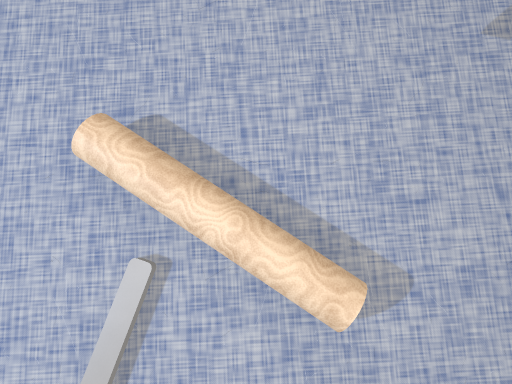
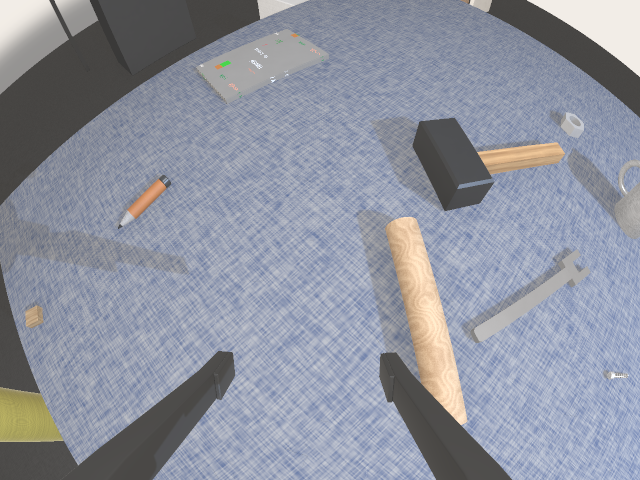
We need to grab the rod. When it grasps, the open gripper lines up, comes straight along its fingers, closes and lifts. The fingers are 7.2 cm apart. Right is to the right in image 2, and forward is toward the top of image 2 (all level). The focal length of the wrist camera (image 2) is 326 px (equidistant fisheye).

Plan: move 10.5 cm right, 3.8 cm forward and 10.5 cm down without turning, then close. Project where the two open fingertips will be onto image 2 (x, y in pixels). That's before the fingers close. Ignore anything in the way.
(396, 327) and (474, 322)

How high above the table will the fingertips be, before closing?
3.6 cm

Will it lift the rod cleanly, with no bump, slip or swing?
No

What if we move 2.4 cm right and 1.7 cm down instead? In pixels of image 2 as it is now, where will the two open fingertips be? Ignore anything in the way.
(286, 368) and (418, 364)

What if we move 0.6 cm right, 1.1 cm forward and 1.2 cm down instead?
(252, 346) and (386, 346)

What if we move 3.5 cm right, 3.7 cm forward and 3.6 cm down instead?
(308, 311) and (421, 308)

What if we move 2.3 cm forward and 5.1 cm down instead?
(256, 336) and (366, 336)

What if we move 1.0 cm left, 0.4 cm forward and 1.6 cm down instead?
(225, 358) and (356, 361)

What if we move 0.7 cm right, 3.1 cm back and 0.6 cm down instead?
(248, 424) and (393, 424)

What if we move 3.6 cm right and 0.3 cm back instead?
(306, 372) and (448, 365)

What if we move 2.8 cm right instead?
(289, 366) and (433, 361)
